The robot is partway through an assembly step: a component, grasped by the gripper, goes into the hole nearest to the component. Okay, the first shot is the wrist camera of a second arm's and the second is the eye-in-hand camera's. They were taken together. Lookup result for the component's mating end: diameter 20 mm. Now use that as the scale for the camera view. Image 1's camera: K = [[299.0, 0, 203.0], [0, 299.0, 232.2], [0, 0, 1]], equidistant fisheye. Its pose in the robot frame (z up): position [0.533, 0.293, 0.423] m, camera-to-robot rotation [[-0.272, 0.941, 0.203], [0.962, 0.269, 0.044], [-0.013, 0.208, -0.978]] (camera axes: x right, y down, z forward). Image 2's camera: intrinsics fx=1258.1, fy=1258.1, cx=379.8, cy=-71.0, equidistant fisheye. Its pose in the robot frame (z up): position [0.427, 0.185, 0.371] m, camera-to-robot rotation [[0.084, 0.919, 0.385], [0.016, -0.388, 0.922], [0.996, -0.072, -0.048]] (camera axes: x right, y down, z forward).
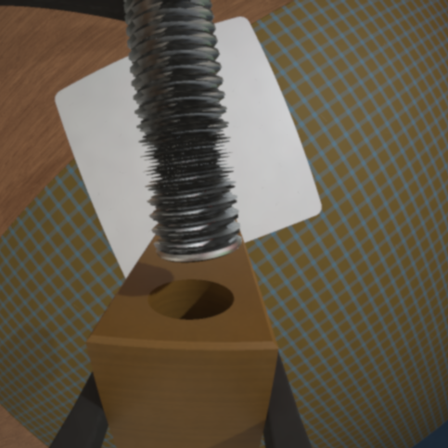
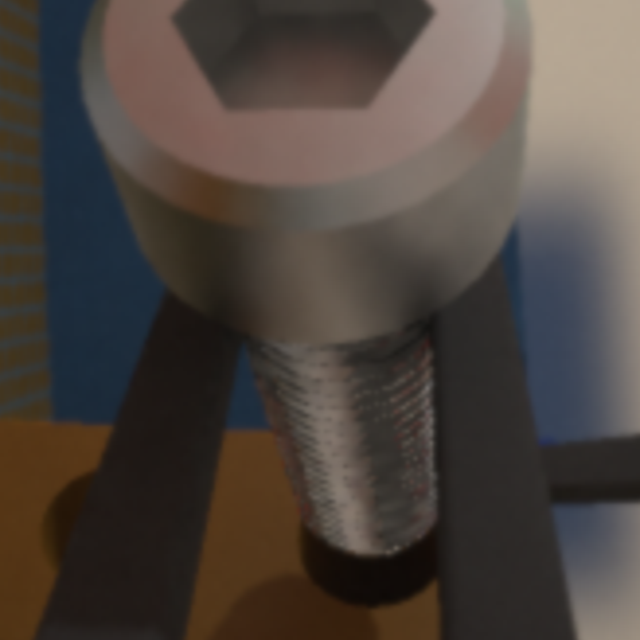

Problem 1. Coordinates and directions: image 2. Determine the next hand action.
Swing the component's back end 7 deg to the far side, pivoting on its tip. Move the component 0.21 cm to the near side. Then push it straight in.
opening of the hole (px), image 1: (190, 297)
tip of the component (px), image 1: (199, 248)
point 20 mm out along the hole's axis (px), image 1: (189, 215)
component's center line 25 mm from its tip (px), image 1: (184, 135)
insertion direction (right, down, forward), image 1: [0.00, 0.96, 0.27]
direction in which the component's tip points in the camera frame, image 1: [0.12, 0.96, 0.24]
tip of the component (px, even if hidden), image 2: (371, 487)
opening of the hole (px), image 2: (373, 539)
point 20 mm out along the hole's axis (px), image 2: (368, 475)
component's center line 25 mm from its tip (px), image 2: (360, 416)
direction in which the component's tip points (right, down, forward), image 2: [0.04, 0.70, 0.71]
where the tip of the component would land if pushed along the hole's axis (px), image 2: (373, 525)
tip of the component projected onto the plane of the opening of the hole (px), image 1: (199, 297)
